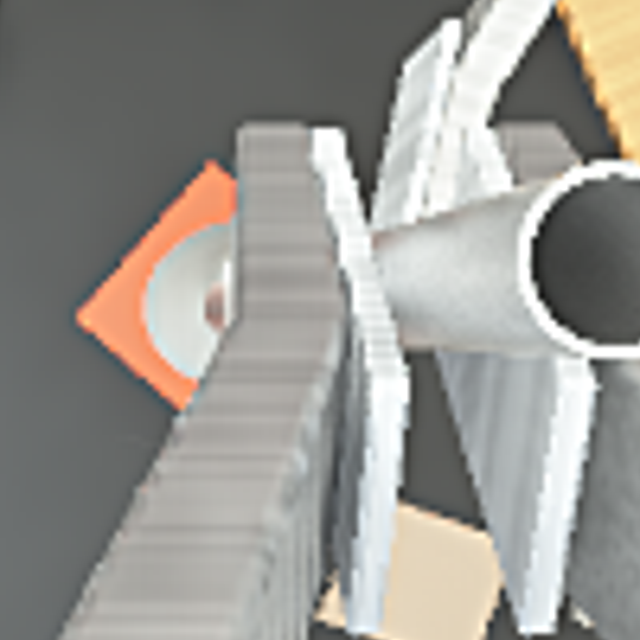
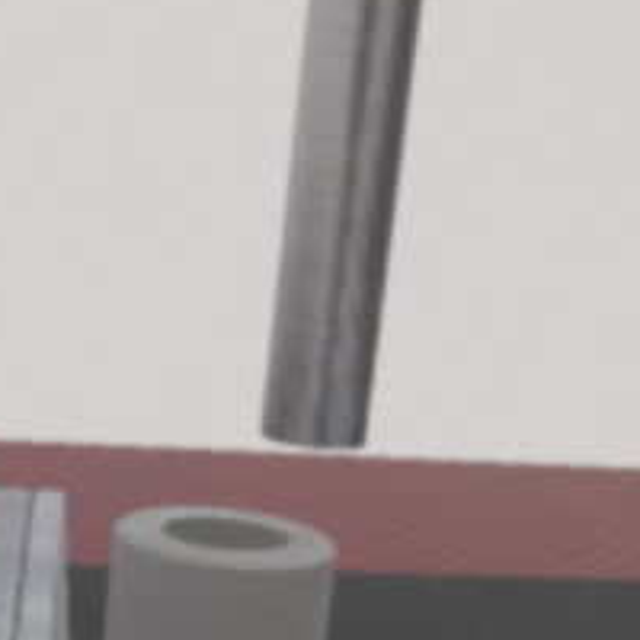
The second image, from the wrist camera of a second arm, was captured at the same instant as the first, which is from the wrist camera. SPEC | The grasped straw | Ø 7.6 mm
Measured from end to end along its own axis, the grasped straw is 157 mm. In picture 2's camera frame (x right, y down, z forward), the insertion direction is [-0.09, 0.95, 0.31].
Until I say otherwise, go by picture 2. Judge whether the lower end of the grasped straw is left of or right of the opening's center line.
Right
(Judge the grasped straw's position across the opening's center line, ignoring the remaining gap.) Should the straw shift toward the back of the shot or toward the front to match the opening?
Toward the front
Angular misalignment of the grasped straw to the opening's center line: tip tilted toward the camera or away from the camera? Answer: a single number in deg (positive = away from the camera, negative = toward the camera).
0
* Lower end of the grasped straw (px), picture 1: [235, 308]
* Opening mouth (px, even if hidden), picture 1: [280, 299]
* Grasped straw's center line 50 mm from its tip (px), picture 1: [285, 301]
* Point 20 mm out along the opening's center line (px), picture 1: [301, 296]
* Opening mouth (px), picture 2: [225, 533]
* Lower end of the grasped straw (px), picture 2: [312, 438]
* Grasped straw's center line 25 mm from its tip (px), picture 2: [356, 70]
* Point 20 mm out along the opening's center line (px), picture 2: [256, 245]
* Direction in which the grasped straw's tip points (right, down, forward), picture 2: [-0.09, 0.95, 0.31]
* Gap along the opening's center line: 6.8 mm
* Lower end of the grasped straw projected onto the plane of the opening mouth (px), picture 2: [301, 530]
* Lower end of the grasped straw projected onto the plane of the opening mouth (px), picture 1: [230, 308]
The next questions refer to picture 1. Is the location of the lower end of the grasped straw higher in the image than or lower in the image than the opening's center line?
Lower
